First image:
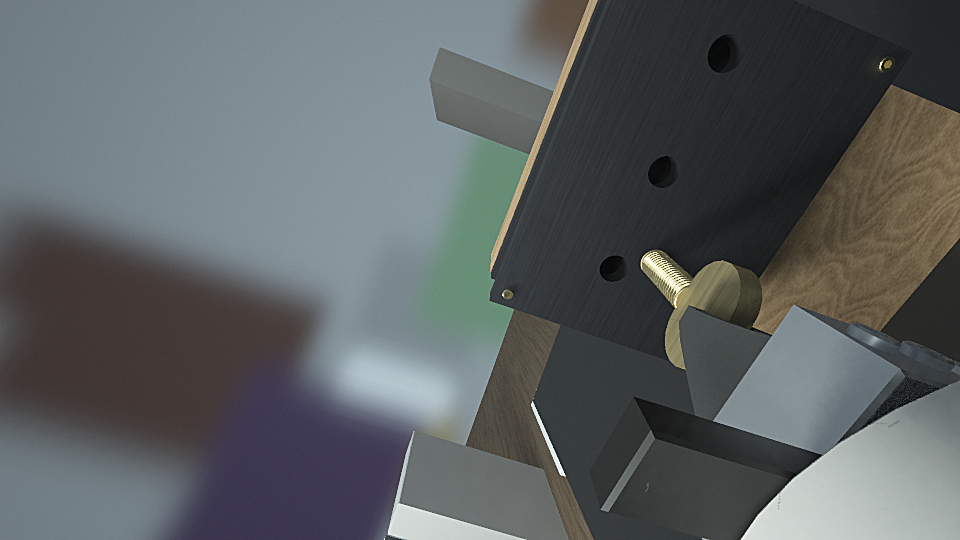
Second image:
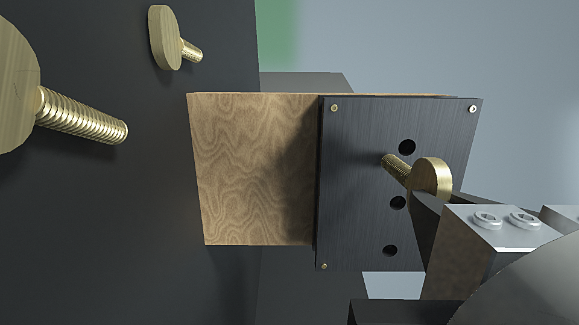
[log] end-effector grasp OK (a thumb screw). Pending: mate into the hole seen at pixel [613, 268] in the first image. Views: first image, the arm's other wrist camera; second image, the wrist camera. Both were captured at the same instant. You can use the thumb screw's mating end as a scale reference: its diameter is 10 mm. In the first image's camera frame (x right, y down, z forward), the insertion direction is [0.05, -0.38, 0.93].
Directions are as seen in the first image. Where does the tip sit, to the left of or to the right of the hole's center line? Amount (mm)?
13.0 mm right
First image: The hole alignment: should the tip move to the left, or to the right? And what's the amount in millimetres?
13.0 mm left
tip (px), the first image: [654, 262]
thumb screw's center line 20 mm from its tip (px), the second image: [403, 173]
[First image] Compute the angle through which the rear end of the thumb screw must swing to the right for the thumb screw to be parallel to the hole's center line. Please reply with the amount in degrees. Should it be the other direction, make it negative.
0
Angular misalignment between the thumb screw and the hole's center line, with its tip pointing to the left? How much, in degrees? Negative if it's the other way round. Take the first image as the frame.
0
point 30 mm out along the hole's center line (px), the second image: [436, 164]
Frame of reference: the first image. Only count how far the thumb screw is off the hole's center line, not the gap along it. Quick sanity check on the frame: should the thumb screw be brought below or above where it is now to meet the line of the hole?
Below
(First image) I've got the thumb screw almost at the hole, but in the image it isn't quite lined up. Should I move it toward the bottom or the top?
bottom
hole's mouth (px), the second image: [407, 147]
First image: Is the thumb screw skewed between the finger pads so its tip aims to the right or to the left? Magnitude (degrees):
2 degrees right
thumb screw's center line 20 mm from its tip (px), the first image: [676, 284]
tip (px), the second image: [388, 161]
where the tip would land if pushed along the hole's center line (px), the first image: [651, 259]
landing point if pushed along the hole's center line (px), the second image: [386, 160]
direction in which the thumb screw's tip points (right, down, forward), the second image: [-0.01, -0.32, 0.95]
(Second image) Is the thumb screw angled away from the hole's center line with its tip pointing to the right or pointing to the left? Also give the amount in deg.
1 degree left
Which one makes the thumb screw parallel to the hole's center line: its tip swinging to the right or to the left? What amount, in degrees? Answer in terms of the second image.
1 degree right
